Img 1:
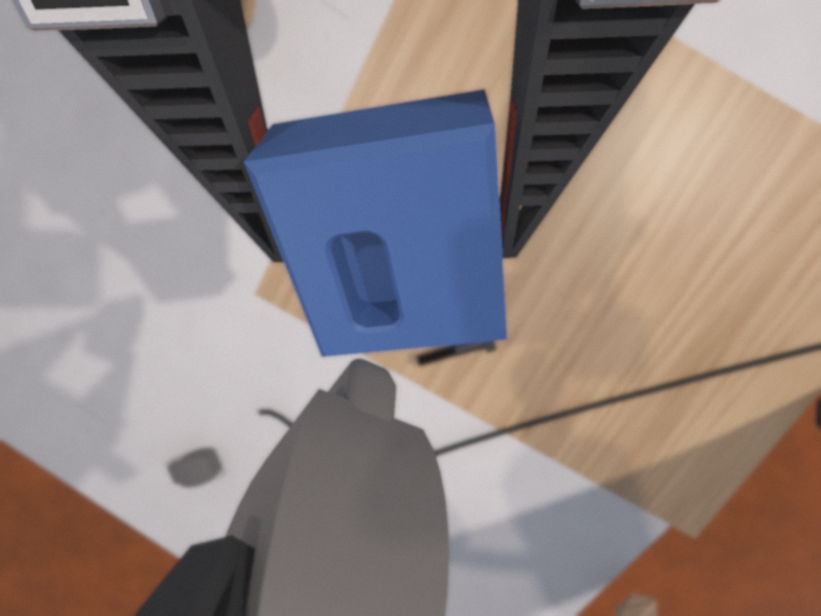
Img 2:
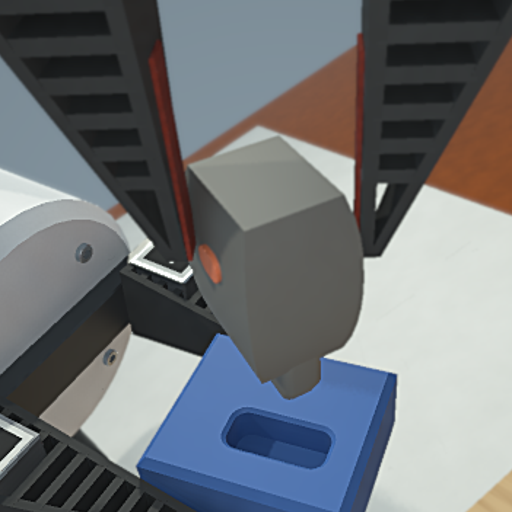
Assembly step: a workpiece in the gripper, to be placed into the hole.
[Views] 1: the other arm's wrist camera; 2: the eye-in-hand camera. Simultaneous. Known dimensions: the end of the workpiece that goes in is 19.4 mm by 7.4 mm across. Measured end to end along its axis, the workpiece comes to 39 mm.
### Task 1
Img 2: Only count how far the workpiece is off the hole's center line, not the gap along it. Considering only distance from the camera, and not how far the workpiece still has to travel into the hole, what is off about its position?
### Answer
It is too close to the camera
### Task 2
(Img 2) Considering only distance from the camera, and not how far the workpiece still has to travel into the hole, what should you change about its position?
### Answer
Move it farther from the camera
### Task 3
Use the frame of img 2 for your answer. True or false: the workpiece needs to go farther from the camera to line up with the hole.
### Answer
True
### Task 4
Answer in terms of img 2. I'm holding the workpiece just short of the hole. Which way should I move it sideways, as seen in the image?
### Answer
Left.
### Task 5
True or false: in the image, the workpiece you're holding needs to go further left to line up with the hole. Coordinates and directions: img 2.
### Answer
True
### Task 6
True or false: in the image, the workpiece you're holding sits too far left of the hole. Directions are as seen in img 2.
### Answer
False
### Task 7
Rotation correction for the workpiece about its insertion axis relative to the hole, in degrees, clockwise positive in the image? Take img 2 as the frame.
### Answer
-40.6
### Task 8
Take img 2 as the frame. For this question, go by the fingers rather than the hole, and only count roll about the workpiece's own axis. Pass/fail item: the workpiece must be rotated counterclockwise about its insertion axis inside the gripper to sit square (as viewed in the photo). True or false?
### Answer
False
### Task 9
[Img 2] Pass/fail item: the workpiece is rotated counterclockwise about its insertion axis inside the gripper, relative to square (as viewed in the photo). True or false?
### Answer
True
